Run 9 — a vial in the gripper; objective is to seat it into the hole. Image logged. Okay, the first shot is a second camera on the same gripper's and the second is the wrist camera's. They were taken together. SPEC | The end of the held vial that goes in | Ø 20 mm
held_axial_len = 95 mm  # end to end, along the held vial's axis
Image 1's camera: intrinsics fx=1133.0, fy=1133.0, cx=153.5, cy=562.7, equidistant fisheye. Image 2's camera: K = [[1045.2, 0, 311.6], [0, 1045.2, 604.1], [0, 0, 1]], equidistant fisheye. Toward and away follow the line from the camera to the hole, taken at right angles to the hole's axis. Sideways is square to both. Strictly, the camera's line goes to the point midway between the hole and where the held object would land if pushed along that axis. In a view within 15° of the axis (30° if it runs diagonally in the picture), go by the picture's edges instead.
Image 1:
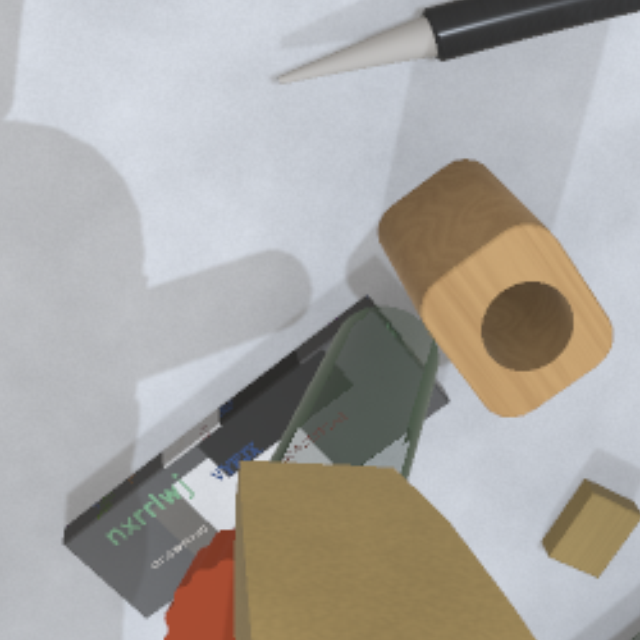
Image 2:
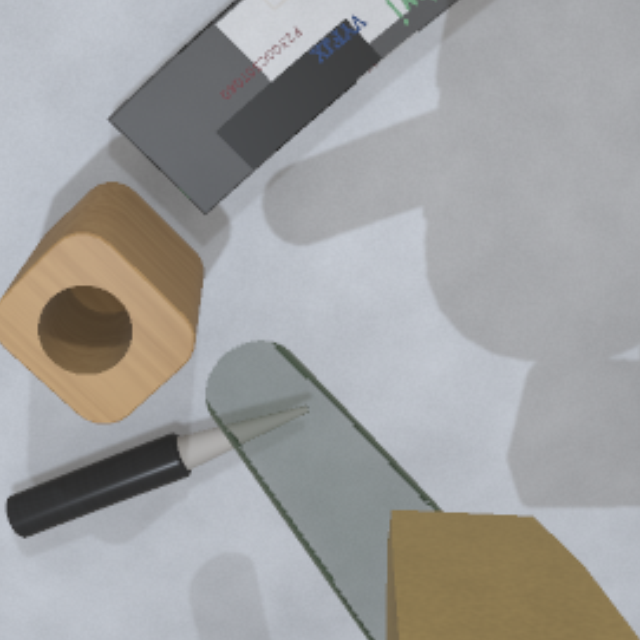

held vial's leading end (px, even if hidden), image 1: (386, 355)
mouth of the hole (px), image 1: (527, 327)
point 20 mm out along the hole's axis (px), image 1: (556, 366)
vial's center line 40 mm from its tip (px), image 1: (350, 446)
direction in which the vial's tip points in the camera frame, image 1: [0.32, -0.51, 0.80]
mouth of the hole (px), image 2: (84, 330)
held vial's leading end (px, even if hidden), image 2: (253, 386)
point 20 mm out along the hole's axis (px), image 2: (71, 364)
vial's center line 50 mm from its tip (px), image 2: (356, 512)
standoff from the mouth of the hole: 26.0 mm
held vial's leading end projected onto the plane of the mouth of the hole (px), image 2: (252, 340)
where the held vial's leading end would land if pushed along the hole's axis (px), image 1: (363, 303)
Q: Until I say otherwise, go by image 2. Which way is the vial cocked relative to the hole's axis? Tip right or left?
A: left
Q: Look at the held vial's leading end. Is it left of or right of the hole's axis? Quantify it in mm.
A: right, 36.1 mm
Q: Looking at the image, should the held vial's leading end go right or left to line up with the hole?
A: left
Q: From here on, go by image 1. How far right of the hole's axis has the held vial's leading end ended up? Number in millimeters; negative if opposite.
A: -27.5
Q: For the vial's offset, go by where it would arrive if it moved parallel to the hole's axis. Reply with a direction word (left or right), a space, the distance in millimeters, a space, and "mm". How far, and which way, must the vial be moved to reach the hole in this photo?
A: right 27.5 mm
